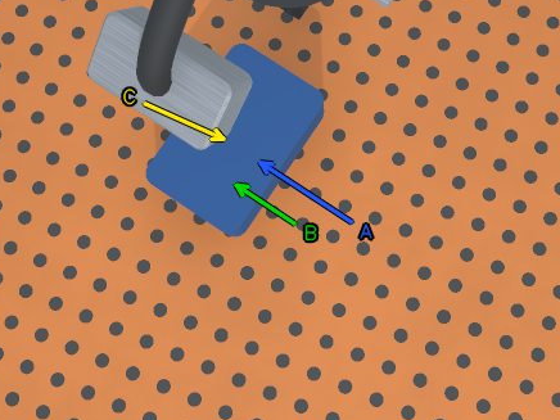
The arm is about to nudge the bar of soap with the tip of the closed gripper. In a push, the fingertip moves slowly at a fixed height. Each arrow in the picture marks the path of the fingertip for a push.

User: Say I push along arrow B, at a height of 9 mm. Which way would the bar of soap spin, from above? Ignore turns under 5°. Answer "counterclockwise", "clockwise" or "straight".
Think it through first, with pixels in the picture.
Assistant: The push goes from (294, 223) to (236, 185).
In the picture, it goes mostly left.
The center of mass is at (238, 141).
The push's line passes below the center of mass.
Pushing left, below the center of mass, turns it clockwise.
Answer: clockwise
